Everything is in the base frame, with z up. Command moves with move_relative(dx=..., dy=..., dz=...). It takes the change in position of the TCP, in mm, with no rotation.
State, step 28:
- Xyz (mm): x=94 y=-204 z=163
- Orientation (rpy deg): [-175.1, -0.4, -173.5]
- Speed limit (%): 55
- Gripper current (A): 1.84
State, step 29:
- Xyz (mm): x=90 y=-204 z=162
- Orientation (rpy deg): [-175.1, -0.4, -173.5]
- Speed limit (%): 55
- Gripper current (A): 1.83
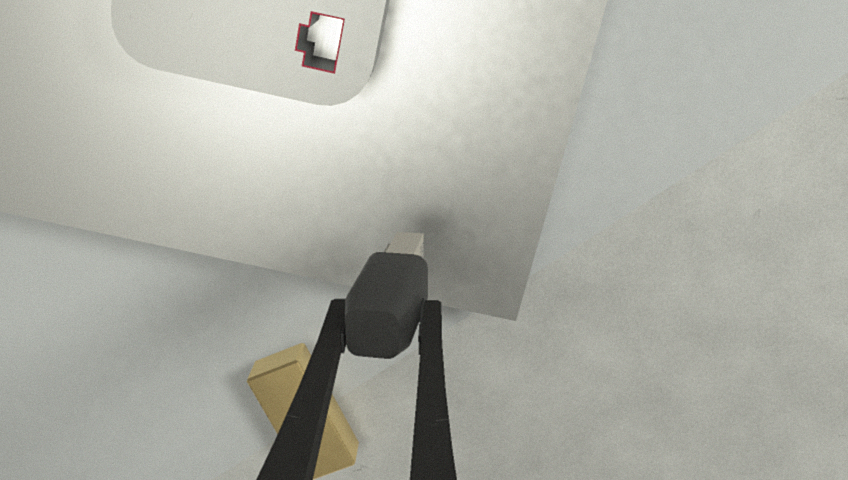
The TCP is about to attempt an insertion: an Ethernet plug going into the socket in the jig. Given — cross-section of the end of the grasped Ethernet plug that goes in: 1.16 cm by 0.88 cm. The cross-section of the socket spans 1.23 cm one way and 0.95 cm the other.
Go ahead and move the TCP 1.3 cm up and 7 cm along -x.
move_relative(dx=-70, dy=0, dz=13)
